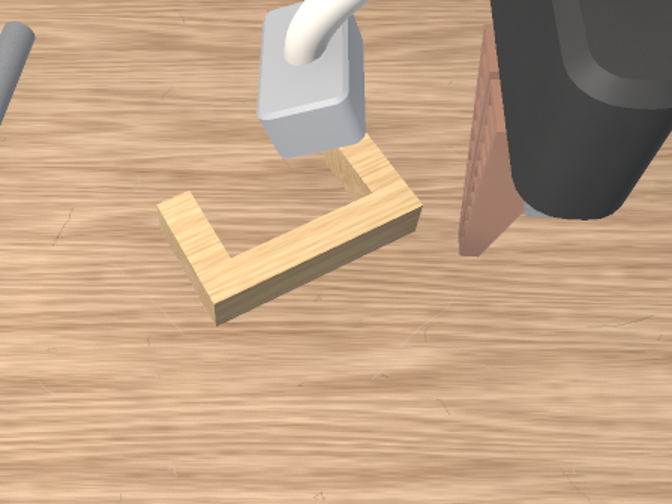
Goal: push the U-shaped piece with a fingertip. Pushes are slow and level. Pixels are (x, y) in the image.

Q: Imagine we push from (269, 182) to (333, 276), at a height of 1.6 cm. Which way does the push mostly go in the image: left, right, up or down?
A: down

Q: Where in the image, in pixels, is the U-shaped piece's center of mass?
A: (297, 230)

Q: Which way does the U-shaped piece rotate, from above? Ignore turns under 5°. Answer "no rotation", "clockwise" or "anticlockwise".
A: no rotation
